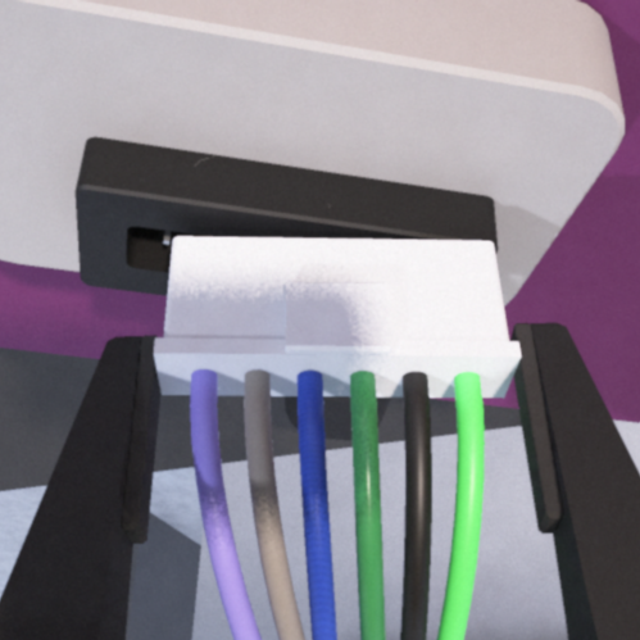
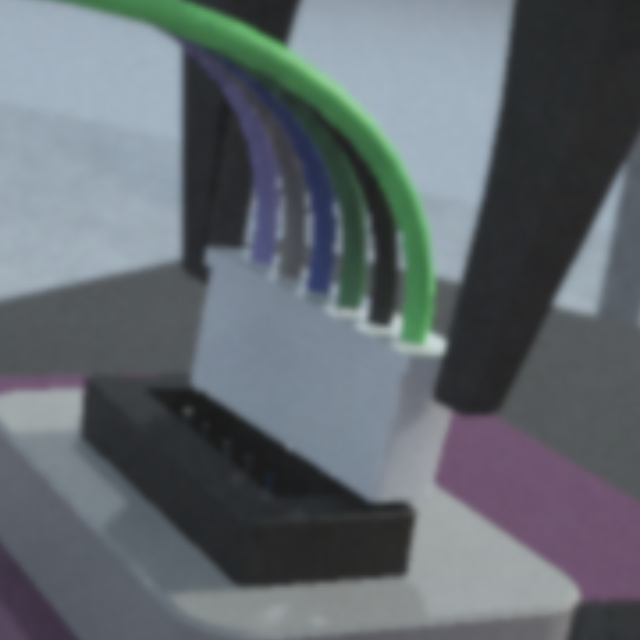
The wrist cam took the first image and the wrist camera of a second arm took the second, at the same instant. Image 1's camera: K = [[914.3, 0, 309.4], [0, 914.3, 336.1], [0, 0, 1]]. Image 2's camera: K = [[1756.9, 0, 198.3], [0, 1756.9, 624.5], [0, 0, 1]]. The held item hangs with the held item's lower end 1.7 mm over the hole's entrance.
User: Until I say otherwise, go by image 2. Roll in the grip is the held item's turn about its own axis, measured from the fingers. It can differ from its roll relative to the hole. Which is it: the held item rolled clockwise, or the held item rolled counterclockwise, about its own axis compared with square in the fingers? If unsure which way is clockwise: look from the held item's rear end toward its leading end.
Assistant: clockwise
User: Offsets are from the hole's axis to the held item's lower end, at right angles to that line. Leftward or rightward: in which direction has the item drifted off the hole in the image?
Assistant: Rightward
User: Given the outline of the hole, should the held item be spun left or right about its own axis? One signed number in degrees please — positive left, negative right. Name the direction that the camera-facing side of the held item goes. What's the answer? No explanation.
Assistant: 8.5
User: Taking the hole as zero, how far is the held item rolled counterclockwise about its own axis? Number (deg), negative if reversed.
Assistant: 8.5
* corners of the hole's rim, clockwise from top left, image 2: [141, 388], [207, 386], [348, 494], [274, 498]
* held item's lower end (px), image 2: [302, 438]
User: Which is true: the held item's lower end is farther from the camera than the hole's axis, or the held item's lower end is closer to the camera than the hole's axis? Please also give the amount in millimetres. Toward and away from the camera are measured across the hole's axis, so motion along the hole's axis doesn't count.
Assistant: 2.4 mm closer
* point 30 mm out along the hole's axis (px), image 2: [267, 186]
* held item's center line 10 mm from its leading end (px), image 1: [334, 325]
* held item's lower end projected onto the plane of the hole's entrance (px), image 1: [332, 248]
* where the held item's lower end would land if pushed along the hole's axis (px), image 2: [300, 451]
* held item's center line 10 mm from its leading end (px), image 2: [319, 357]
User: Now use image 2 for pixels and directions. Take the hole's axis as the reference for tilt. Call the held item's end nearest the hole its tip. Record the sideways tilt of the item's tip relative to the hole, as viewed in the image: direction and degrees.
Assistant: Left, 4.5°
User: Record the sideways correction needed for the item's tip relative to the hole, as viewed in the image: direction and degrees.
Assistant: Right, 4.5°
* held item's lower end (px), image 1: [332, 259]
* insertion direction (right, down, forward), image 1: [0.04, -0.86, 0.51]
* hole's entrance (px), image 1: [281, 267]
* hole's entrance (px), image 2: [238, 437]
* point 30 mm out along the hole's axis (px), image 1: [267, 485]
